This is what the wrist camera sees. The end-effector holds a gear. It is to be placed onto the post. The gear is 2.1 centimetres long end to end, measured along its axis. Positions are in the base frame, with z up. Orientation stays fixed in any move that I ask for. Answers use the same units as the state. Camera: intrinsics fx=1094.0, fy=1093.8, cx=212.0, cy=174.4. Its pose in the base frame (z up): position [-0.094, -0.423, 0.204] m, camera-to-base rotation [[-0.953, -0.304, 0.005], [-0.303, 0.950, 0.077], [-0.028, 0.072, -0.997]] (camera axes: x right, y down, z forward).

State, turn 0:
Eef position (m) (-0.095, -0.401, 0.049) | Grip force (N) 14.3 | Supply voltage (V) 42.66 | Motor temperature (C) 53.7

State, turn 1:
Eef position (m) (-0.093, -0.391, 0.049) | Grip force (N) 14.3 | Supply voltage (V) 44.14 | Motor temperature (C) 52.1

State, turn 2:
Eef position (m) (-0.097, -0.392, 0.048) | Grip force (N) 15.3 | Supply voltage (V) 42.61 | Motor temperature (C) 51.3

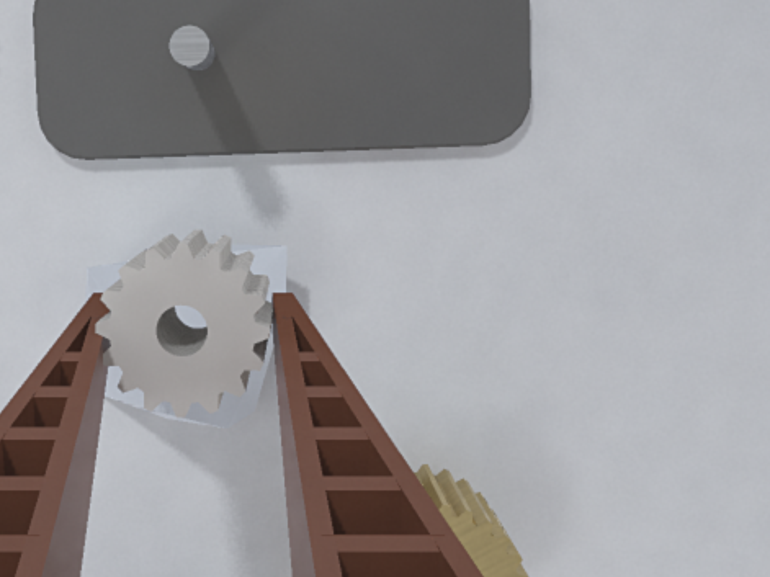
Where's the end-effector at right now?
(-0.097, -0.392, 0.048)
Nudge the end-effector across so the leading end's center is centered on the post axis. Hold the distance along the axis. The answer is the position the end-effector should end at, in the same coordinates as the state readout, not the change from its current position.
(-0.084, -0.428, 0.048)
